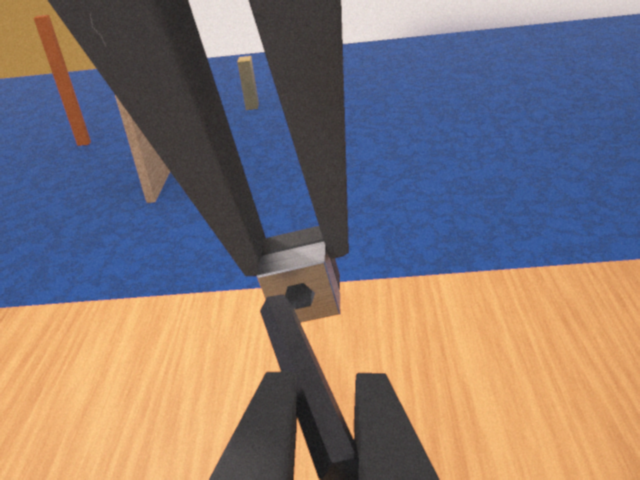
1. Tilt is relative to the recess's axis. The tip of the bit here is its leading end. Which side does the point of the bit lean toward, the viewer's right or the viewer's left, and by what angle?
The viewer's left, 15°
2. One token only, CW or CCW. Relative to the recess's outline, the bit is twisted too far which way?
CW
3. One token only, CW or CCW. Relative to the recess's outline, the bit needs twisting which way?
CCW
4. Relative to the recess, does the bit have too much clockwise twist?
Yes.
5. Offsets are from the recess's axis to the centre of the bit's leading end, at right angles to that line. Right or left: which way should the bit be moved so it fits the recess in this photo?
right
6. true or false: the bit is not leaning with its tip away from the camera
false
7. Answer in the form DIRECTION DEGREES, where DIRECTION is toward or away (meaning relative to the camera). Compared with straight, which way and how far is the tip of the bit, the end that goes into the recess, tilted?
away 6
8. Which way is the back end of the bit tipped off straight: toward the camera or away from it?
The back end is tipped toward the camera.
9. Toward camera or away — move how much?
2 mm away from the camera.
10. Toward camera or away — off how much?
2 mm toward the camera.
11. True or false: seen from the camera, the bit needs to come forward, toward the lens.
False
